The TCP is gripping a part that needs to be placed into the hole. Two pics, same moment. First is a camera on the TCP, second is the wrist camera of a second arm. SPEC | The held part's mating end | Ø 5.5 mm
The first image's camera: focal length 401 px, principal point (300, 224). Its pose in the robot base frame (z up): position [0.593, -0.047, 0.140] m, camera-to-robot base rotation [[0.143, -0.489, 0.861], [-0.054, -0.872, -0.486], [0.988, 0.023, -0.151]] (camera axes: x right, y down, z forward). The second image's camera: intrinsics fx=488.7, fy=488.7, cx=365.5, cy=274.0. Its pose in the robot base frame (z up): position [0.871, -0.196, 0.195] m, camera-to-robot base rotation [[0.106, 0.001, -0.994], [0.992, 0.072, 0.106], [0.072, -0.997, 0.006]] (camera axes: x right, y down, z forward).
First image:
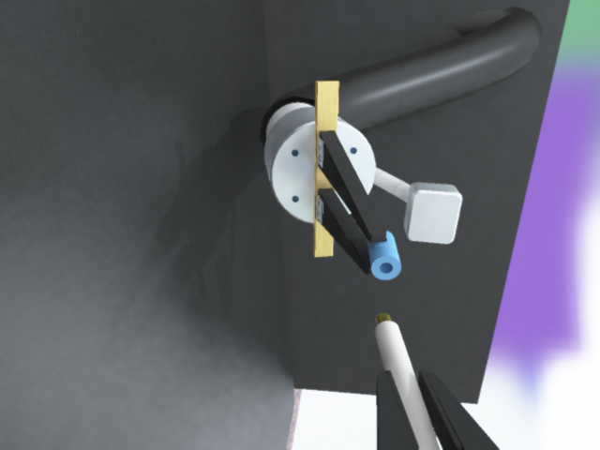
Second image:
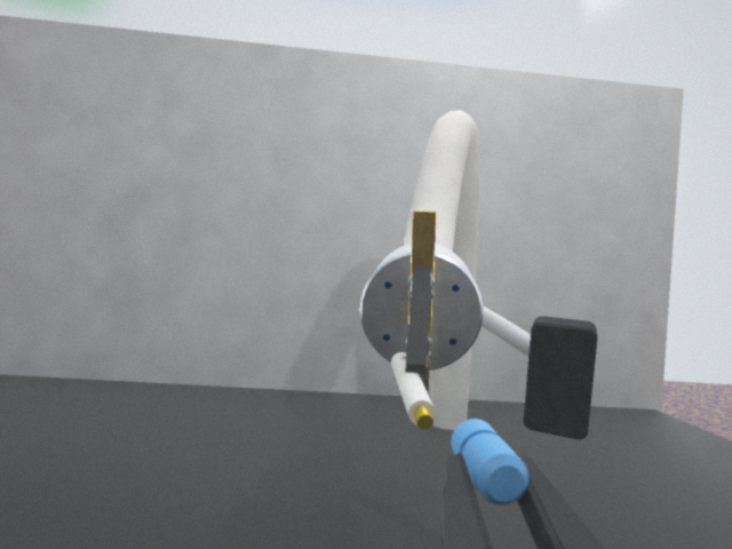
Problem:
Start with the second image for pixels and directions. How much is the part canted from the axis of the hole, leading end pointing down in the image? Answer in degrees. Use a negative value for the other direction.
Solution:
5
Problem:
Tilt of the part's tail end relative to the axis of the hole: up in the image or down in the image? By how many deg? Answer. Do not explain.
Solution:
5° up
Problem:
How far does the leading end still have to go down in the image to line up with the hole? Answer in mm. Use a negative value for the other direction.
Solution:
-2.7
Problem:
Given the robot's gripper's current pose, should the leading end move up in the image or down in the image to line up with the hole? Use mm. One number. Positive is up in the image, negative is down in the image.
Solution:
2.7
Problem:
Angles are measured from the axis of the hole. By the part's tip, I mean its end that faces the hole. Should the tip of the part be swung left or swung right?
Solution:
It should be swung right.
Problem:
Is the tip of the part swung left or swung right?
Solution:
It's swung left.
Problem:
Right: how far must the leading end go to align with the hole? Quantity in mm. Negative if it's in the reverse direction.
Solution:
8.8
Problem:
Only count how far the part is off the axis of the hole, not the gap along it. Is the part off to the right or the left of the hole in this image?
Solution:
The left
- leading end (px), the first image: (382, 318)
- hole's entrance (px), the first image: (386, 268)
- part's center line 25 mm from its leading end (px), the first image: (397, 367)
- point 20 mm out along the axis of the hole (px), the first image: (392, 298)
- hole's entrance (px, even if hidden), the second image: (473, 440)
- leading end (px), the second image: (425, 422)
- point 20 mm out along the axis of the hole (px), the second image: (453, 414)
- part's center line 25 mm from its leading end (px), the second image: (413, 391)
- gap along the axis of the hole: 21.7 mm
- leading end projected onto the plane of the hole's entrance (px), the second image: (442, 451)
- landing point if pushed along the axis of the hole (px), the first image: (377, 284)
